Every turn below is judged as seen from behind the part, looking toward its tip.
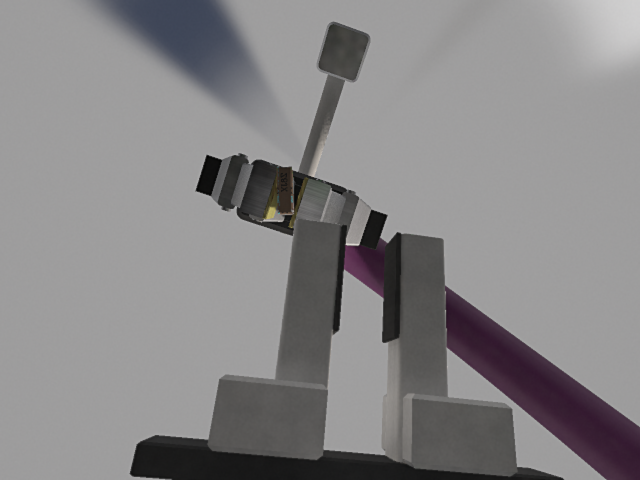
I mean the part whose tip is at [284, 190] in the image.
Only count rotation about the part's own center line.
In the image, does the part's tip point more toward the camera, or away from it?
toward
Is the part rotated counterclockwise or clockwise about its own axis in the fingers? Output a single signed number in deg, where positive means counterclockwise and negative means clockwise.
-19
